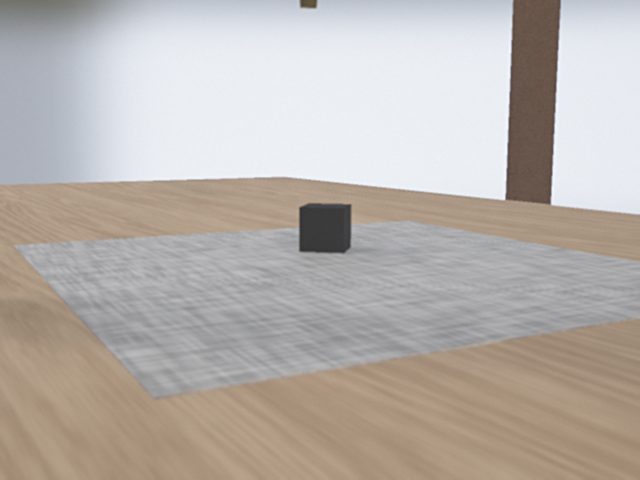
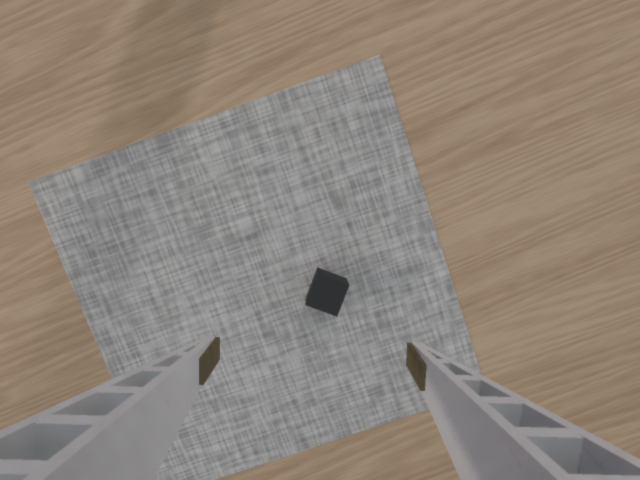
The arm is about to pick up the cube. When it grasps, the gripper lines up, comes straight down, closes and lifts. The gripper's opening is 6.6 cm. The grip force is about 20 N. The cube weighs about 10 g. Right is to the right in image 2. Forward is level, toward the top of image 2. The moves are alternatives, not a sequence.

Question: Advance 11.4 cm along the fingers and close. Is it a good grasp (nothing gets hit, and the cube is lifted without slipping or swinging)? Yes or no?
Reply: Yes

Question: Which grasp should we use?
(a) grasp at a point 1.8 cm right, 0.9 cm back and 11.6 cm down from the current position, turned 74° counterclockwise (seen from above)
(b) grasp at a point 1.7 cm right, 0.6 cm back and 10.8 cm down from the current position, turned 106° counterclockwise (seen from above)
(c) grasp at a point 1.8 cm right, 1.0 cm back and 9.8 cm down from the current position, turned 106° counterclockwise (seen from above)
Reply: (a)

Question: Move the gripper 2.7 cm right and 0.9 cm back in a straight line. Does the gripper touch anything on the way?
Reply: No

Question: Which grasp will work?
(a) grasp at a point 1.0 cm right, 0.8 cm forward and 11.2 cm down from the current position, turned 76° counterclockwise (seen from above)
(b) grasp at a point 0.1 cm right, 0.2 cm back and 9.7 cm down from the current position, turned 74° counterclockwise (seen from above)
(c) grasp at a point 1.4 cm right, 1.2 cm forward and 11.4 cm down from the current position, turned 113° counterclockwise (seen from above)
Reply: (a)

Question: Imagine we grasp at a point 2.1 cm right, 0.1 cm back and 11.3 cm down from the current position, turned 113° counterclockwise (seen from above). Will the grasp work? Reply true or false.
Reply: false

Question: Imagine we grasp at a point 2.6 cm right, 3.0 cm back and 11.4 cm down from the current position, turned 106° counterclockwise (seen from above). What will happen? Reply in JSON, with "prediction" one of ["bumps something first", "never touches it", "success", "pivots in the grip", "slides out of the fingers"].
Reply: {"prediction": "bumps something first"}

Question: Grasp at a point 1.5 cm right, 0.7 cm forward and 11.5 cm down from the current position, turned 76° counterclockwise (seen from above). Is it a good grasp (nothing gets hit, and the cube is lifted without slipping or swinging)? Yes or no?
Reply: Yes

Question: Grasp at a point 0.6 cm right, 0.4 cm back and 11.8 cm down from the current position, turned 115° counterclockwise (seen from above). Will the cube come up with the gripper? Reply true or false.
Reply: true

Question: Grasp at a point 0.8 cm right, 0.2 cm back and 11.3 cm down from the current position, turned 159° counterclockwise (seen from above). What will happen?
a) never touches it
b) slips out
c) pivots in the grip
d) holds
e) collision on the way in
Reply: d
